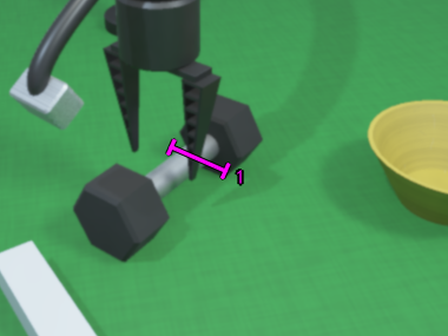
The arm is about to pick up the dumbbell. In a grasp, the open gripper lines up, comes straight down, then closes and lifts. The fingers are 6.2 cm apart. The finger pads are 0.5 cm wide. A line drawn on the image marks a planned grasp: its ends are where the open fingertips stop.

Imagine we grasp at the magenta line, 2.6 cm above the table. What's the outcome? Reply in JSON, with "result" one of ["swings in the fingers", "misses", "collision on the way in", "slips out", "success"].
{"result": "swings in the fingers"}
